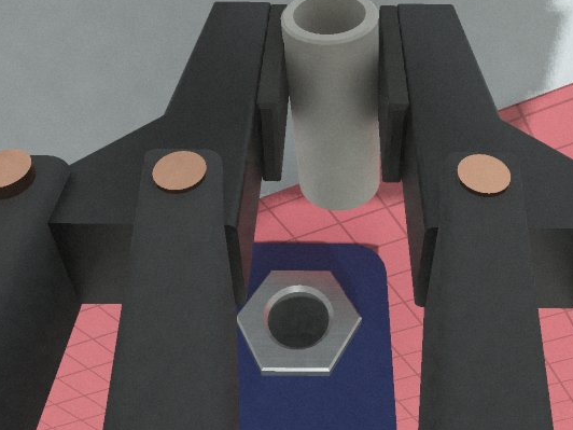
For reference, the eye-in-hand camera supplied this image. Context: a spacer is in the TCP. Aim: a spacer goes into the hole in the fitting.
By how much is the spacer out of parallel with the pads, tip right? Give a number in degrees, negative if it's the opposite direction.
3
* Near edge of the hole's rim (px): x=297, y=345

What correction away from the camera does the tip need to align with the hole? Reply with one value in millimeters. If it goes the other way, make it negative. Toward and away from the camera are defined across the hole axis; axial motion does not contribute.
6.0

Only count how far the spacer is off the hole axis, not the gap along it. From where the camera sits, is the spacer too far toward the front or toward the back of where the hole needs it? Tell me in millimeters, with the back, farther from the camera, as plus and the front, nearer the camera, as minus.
-6.0 mm

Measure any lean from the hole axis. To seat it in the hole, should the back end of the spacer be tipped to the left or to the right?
right

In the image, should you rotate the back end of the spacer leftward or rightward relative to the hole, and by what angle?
Rightward, 3°
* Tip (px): x=339, y=179
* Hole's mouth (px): x=298, y=316
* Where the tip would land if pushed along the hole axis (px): x=335, y=345
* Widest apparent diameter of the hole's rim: 62 px
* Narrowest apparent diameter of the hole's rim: 55 px
